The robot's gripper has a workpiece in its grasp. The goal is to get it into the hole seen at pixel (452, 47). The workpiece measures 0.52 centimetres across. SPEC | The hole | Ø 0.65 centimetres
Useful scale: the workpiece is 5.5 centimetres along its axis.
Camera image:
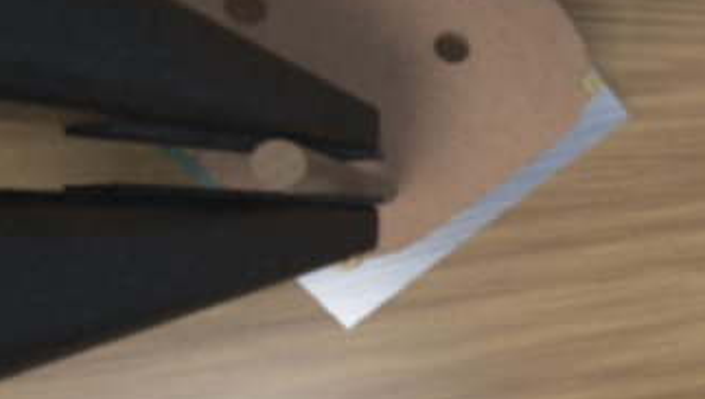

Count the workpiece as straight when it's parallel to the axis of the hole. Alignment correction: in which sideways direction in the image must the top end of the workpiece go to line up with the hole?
Right
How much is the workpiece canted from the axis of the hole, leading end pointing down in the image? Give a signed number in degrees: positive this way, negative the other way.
1
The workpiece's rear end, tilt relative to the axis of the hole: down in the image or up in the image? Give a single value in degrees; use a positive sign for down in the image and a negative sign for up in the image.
-1
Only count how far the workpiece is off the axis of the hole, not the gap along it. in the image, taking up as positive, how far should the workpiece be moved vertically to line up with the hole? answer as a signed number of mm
+29 mm
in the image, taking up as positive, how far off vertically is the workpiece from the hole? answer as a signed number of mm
-29 mm
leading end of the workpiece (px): x=382, y=191
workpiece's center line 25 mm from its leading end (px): x=346, y=182
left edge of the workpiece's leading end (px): x=365, y=191
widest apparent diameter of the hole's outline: 37 px
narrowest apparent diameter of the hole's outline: 32 px
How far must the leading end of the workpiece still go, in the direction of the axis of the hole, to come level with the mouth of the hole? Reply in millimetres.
Hard to tell from nearly end-on: probably 0 to 17 mm. A side view would help.
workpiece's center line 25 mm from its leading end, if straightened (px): x=376, y=186
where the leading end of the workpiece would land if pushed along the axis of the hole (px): x=383, y=192
